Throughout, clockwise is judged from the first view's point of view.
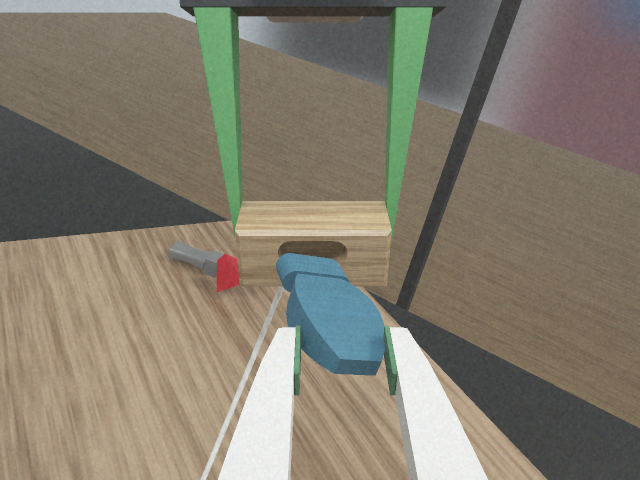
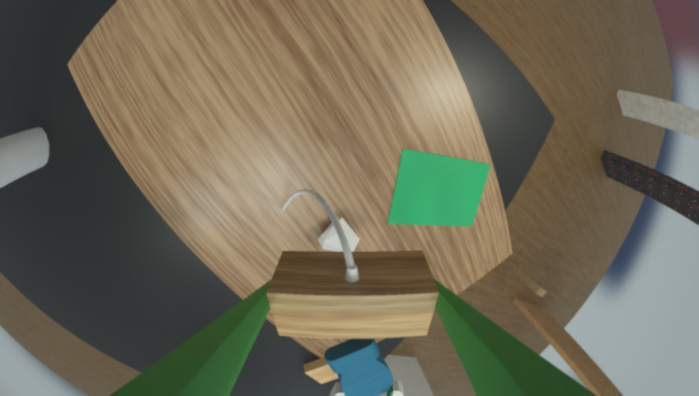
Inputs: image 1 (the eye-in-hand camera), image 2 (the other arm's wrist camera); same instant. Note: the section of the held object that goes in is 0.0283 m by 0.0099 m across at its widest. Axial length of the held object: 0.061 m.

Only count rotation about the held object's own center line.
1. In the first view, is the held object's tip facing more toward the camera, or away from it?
Away

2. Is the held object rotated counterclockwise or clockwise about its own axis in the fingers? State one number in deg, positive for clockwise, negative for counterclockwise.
18

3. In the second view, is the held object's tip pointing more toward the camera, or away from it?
Toward

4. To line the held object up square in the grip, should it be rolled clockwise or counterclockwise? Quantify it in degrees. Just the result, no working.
Counterclockwise, 18 deg
